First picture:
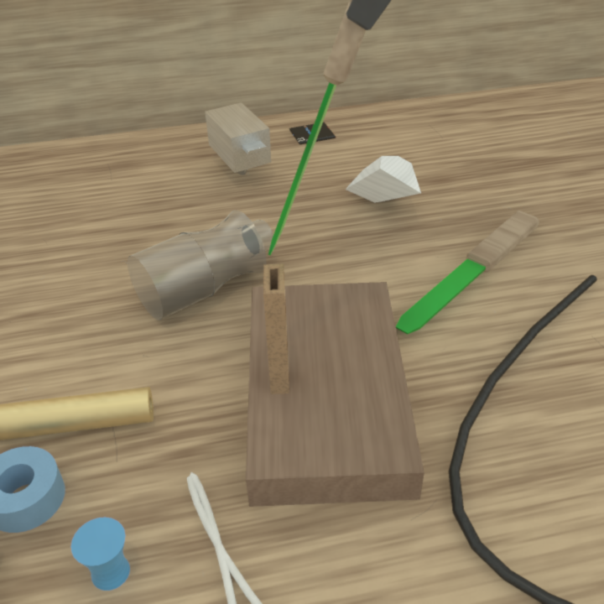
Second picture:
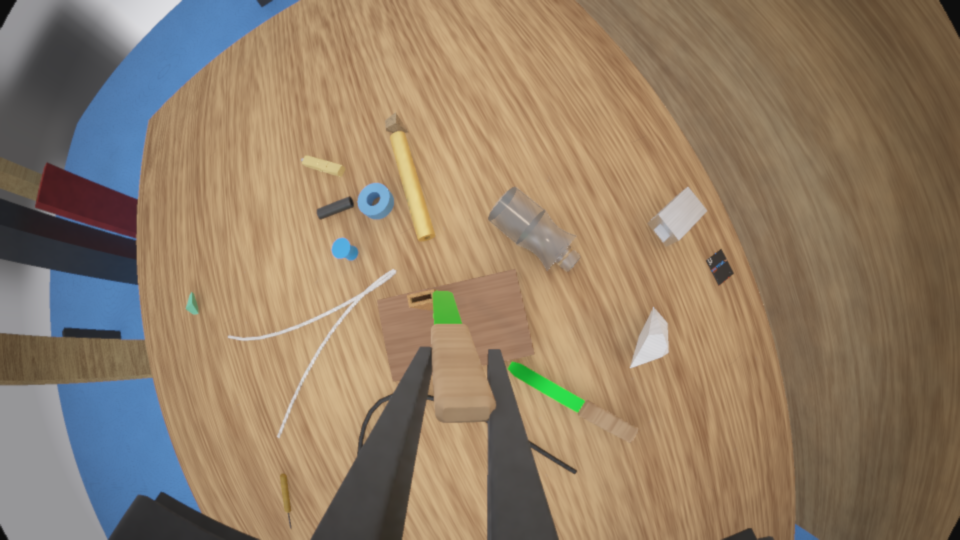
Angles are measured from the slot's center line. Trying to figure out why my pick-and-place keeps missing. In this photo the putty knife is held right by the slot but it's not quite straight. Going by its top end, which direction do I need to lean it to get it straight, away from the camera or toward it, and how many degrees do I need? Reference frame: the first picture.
Toward the camera, 9°
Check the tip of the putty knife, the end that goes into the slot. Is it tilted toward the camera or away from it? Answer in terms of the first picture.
Toward the camera
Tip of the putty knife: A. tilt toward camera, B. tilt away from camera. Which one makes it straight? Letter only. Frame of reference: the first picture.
B
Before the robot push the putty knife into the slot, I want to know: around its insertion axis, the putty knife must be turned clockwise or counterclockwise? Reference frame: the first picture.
Counterclockwise
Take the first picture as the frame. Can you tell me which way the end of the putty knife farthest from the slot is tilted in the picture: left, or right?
Right
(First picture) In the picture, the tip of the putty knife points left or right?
left
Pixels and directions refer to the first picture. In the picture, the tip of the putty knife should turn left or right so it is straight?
right
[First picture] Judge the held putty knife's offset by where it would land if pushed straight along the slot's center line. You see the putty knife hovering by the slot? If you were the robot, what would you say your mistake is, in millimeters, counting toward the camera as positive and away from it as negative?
-14.8 mm
